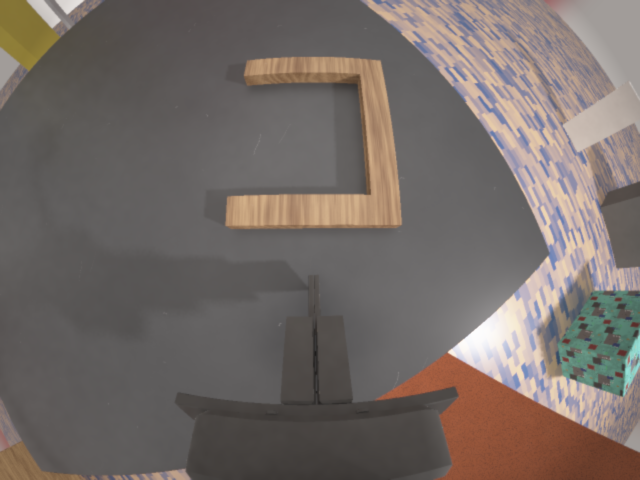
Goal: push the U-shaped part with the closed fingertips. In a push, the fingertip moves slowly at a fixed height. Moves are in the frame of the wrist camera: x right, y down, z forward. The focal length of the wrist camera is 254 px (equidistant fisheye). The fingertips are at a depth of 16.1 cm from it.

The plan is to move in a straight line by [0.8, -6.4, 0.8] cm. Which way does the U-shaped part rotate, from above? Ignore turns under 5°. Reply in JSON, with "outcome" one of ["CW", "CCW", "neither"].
{"outcome": "neither"}
